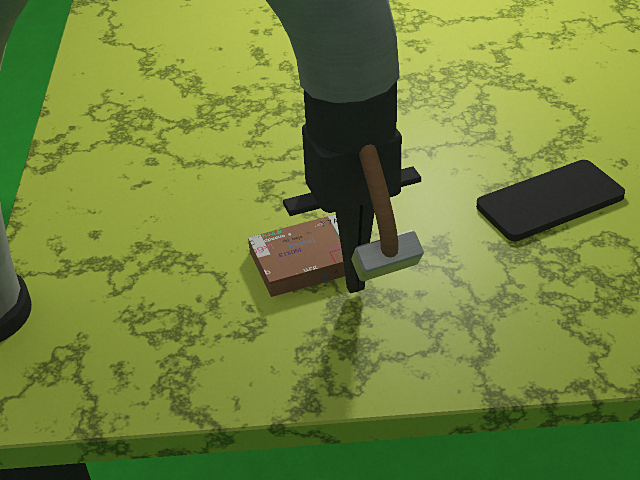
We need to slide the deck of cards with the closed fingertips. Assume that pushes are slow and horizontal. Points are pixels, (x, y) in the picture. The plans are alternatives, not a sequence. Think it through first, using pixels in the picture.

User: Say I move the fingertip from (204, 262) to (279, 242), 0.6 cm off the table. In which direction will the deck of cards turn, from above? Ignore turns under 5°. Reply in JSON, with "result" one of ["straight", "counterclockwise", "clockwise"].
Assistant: Center of mass: (307, 253)
Looking along the push, its line passes 2.9 cm left of the center of mass.
Pushing on the left turns it clockwise.
Answer: {"result": "clockwise"}

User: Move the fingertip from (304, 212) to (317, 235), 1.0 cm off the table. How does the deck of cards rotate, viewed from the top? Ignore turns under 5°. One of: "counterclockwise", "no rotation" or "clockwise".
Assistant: Center of mass: (307, 253)
Looking along the push, its line passes 1.8 cm left of the center of mass.
Pushing on the left turns it clockwise.
Answer: clockwise

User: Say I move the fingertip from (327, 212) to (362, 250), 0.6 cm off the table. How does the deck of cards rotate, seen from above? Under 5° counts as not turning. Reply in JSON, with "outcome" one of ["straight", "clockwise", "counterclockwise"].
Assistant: Center of mass: (307, 253)
Looking along the push, its line passes 4.9 cm left of the center of mass.
Pushing on the left turns it clockwise.
Answer: {"outcome": "clockwise"}

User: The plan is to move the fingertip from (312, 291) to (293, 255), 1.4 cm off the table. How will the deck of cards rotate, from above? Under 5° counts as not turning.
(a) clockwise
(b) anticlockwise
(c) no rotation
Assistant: Center of mass: (307, 253)
Looking along the push, its line passes 1.4 cm left of the center of mass.
Pushing on the left turns it clockwise.
Answer: a
